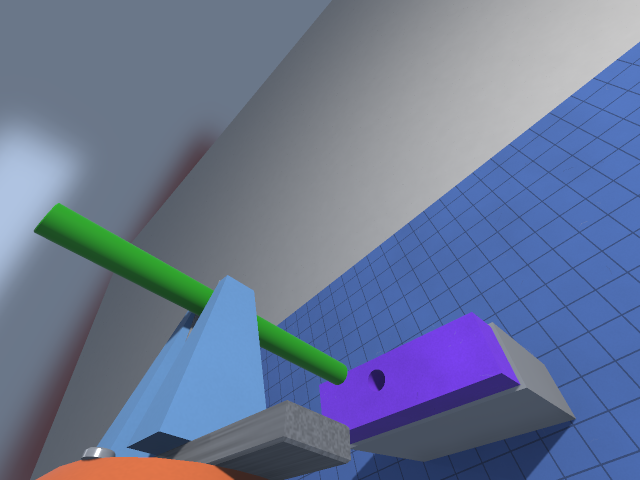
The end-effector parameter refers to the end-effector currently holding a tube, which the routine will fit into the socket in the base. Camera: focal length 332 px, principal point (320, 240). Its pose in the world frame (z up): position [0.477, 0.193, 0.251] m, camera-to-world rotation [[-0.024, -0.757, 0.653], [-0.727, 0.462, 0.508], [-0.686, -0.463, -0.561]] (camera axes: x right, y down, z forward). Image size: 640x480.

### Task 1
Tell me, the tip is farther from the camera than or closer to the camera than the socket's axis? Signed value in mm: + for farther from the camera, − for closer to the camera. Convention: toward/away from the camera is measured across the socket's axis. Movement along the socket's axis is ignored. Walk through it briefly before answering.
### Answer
Tip at (339, 374), socket at (376, 380)
Gap along the axis ≈ 31.0 mm
Pushed straight in, it lands at (380, 389)
Its miss has a component of 6.0 px closer to the camera
Scale that way ≈ 1.67 px/mm
Offset = 6.0 / 1.67 = 3.6 mm
=> -3.6

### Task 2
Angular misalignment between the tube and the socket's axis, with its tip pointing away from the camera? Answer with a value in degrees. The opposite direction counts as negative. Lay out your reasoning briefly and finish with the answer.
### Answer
If it were straight, the tube would be seen about 43° from end-on
It's seen about 45° from end-on
Its back end leans 45 - 43 = 2° farther from the camera, so its tip points closer to the camera
=> -2

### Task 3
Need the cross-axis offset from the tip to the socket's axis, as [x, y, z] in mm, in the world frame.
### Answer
[4.6, 1.6, 0.0]

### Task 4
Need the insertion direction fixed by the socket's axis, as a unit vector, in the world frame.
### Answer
[0.00, 0.00, -1.00]

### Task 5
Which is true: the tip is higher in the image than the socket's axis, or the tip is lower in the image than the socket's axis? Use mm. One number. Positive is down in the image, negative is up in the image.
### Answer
3.2

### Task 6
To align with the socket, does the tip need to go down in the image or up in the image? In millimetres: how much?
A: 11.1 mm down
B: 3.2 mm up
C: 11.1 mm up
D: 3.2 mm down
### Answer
B

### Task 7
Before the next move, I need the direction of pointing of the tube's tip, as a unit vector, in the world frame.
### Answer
[-0.10, 0.03, -1.00]

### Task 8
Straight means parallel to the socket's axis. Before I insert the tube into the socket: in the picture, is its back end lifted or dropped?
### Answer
Lifted

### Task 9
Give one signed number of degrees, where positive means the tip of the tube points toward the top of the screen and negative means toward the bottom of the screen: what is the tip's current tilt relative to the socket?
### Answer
-6

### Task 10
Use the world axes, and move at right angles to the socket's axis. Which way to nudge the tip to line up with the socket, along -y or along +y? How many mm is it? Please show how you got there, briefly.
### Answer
Move down in the image ≈ -3.2 mm, along [-0.88, 0.48, 0.00]
Move farther from the camera ≈ 3.6 mm, along [0.48, 0.88, 0.00]
y: -3.2 × 0.48 + 3.6 × 0.88 = 1.6 mm
=> +y, 1.6 mm
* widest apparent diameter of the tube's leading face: 22 px
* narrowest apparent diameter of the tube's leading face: 15 px
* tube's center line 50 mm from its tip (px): (252, 327)
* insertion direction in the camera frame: [0.69, 0.46, 0.56]
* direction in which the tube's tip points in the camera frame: [0.66, 0.55, 0.51]
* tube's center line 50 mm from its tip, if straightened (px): (247, 341)
